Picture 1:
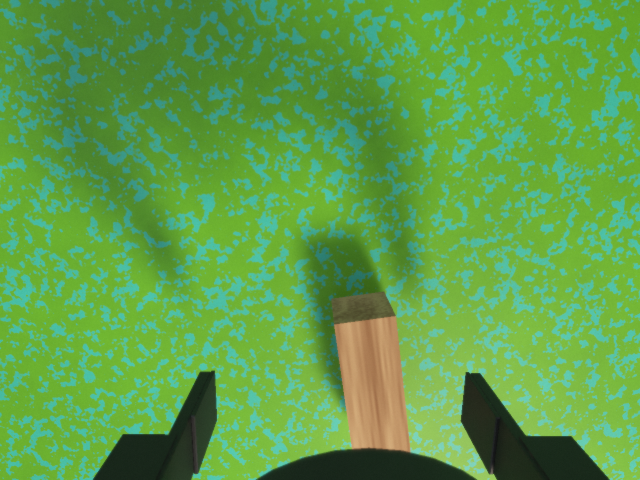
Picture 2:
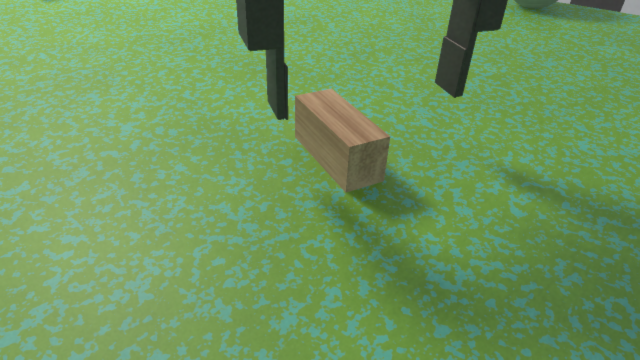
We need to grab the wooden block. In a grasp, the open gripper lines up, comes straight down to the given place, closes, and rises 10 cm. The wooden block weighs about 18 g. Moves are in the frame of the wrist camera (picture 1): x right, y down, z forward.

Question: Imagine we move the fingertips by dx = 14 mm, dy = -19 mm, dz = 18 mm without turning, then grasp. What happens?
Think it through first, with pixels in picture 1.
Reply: Open fingertips: (264, 328) and (483, 329)
Their height above the table: 12 mm
Way in: clear.
The fingers overlap it by 13 mm from their tips.
Width at the pads: 22 mm
Once gripped, the pads press on it head-on.
Weight: about 18 g
Center of mass: (369, 373), 20 mm horizontally from the middle of where it's gripped
The pads can hold that.
Answer: It's held firmly, and lifts cleanly.

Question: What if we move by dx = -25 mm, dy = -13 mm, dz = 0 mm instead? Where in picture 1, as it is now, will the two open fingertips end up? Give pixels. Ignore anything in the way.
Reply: (142, 355) and (389, 357)

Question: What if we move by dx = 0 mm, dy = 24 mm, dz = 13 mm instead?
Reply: (224, 447) and (451, 448)

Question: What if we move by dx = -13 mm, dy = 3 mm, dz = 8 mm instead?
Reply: (185, 396) and (418, 397)

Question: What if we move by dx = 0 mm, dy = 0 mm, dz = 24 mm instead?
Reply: (231, 372) and (442, 373)

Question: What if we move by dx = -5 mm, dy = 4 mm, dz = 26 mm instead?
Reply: (220, 380) and (428, 382)

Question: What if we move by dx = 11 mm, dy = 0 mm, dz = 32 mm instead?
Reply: (262, 366) and (462, 367)

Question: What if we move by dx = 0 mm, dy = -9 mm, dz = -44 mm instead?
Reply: (170, 427) and (525, 428)
